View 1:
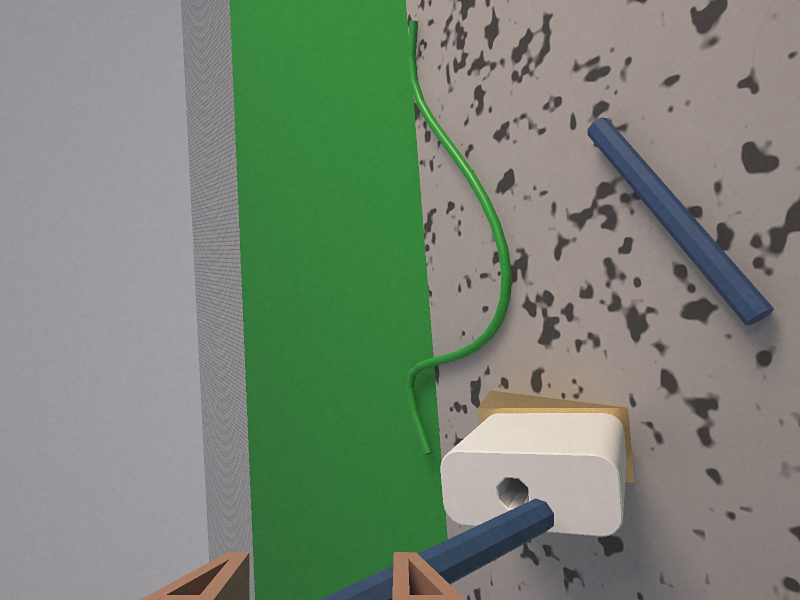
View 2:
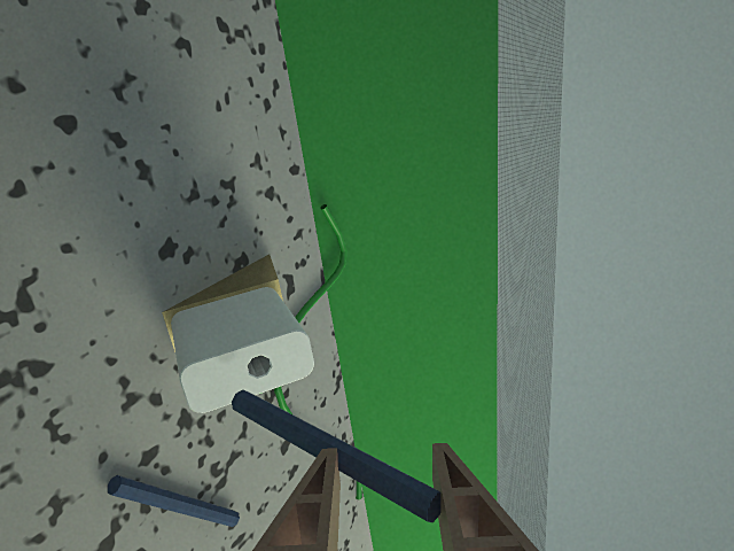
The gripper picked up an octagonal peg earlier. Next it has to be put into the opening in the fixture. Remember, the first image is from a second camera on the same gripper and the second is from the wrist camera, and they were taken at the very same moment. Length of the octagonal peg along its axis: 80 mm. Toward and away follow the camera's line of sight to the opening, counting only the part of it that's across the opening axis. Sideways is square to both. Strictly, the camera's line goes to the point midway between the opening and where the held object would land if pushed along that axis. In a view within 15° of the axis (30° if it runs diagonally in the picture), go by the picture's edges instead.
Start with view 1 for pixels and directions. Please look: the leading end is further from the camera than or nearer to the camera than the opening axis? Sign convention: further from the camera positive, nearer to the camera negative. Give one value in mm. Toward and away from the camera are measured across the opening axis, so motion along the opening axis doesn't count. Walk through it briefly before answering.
View 1: leading end at (541, 514), opening at (513, 493)
View 2: leading end at (240, 400), opening at (259, 366)
Let g be the gap along the axis, d the offset away from view 1's camera, and s the offset to the right in view 1
s ≈ 8.4 mm
In view 1 it looks 0.3 mm out along the axis: 0.39 g + 0.92 d - 0.06 s = 0.3
In view 2 it looks 7.6 mm out along the axis: 0.5 g - 0.68 d - 0.54 s = 7.6
Solving: g = 16.1 mm, d = -6.0 mm
So: -6.0
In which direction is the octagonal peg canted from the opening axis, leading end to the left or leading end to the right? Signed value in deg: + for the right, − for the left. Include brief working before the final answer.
Leading end at (541, 514)
30 mm back along its center line: (456, 557)
If it were straight, that would be at (516, 573)
The difference has a component of 61.5 px to the left
At about 5.36 px/mm, that's 61.5 / 5.36 = 11.5 mm
Its back end leans asin(11.5 / 30) = 23° that way, so its leading end points to the right
So: 23
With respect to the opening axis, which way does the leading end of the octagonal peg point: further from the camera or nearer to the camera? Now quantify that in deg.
Nearer, 13°
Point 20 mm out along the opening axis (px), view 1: (496, 522)
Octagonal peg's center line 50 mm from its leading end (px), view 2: (346, 458)
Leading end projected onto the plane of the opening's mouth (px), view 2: (232, 378)
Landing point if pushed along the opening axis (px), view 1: (550, 492)
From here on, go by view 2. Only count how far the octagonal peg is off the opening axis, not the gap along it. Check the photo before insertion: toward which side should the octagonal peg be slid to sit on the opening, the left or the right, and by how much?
The right, 10.3 mm
